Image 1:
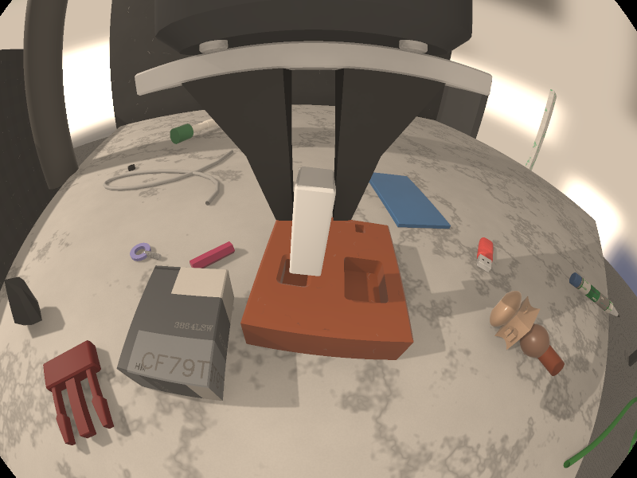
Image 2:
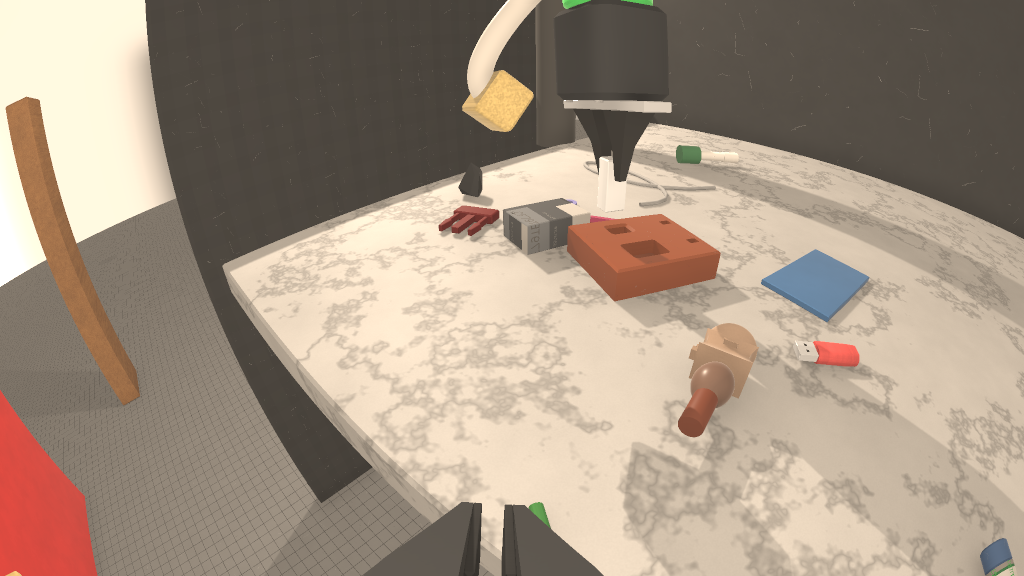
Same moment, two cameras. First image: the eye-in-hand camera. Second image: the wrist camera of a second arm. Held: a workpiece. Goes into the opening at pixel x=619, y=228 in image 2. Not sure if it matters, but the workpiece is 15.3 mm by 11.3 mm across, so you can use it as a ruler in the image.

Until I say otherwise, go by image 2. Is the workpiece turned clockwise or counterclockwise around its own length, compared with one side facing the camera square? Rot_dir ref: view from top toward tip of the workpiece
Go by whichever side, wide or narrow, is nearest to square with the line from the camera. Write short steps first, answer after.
Across its tip, its midline runs from (601, 210) to (619, 207)
Square to the camera, that would run from (600, 208) to (620, 209)
So it's rolled about 33° counterclockwise
So: counterclockwise
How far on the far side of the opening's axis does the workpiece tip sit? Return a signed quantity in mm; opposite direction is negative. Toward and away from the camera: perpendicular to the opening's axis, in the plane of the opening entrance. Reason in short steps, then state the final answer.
Image 2: tip at (610, 208), opening at (619, 228)
Image 1: tip at (306, 261), opening at (295, 269)
Let g be the gap along the axis, d the offset away from image 2's camera, and s the offset to the right in image 2
s ≈ -7.3 mm
In image 2 it looks 12.4 mm out along the axis: 0.92 g + 0.39 d + 0.01 s = 12.4
In image 1 it looks 3.7 mm across the axis (right is positive): -0.8 d + 0.59 s = 3.7
Solving: g = 17.8 mm, d = -10.0 mm
So: -10.0
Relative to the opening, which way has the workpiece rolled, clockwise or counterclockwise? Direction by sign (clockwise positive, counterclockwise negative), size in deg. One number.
-3
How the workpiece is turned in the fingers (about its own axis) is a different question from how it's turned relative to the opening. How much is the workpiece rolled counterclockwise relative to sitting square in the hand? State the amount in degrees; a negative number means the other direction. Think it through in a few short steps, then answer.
Across its tip, its midline runs from (601, 210) to (619, 207)
Square in the fingers, that would run from (602, 210) to (618, 207)
So it's rolled about 2° clockwise
So: -2
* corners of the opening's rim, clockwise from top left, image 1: (285, 256), (310, 259), (306, 284), (279, 280)
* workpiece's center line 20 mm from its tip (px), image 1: (311, 218)
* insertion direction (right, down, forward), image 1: [-0.10, 0.77, 0.63]
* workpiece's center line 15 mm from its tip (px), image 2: (612, 187)
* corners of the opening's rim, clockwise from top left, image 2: (605, 226), (625, 224), (633, 230), (614, 233)
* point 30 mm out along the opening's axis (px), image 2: (623, 187)
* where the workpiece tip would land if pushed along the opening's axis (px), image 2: (608, 233)
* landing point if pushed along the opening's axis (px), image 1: (302, 290)
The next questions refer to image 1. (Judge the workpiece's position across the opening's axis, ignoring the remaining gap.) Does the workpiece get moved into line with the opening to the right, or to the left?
left
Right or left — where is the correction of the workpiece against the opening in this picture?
Left
